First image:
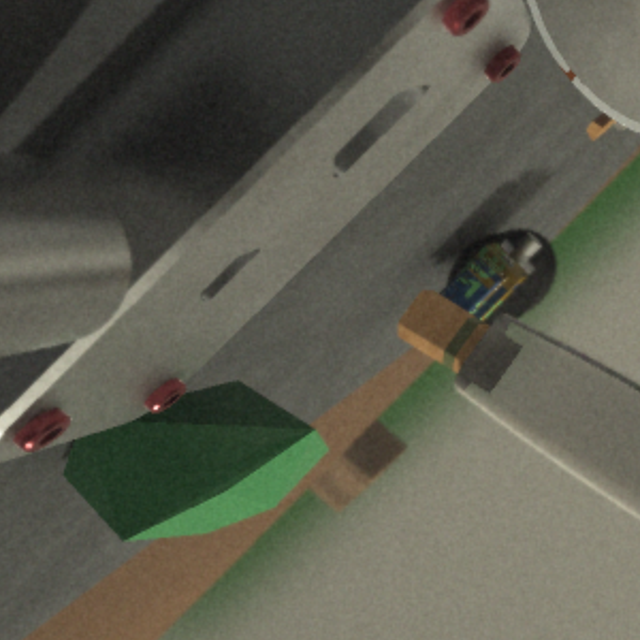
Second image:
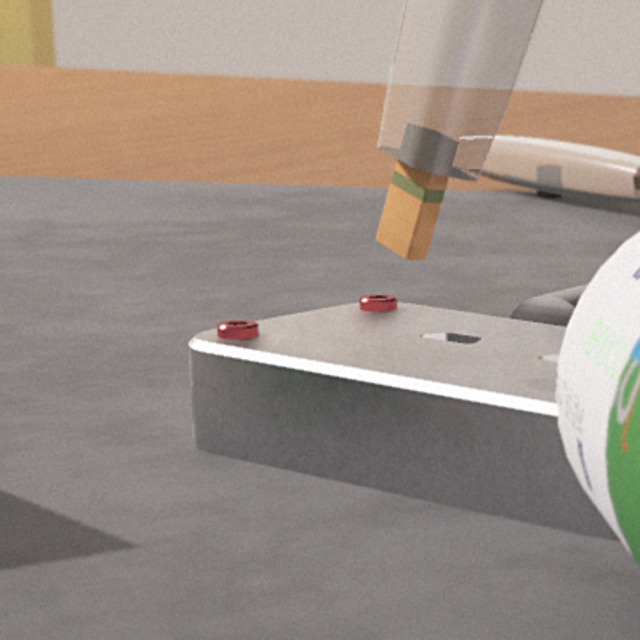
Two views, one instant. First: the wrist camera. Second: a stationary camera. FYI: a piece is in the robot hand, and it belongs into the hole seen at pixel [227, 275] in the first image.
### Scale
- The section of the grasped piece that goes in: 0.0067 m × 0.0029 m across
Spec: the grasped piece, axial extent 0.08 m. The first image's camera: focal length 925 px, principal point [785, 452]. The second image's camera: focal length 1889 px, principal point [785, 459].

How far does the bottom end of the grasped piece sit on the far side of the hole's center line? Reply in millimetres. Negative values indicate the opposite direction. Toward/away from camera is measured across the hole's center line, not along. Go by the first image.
13
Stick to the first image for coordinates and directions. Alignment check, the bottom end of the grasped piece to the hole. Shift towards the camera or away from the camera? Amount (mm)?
towards, 13 mm
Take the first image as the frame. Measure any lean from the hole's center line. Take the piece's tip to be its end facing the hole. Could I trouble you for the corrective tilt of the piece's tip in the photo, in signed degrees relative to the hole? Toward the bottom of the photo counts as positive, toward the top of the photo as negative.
-11°
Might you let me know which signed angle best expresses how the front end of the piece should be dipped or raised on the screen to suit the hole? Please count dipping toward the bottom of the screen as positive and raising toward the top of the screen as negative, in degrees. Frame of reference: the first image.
-11°
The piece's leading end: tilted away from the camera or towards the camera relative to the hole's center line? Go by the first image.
away
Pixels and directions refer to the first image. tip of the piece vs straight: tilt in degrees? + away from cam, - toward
+12°
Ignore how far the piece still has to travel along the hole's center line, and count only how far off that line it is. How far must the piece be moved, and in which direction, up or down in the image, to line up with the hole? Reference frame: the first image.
10 mm down
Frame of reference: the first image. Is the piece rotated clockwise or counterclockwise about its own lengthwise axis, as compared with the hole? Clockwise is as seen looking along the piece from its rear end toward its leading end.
clockwise
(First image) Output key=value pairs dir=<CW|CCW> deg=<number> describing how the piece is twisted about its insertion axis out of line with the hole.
dir=CW deg=17
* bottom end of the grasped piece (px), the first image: [412, 309]
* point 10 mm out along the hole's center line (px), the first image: [311, 352]
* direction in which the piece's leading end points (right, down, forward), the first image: [-0.84, -0.53, -0.08]
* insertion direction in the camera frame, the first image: [-0.67, -0.70, -0.25]
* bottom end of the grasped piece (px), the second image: [403, 251]
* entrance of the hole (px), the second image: [454, 337]
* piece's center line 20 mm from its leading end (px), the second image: [457, 54]
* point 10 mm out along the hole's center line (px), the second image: [453, 246]
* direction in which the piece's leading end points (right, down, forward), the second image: [-0.31, 0.92, 0.23]
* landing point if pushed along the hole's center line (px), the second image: [405, 368]
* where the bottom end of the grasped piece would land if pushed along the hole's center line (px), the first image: [329, 230]
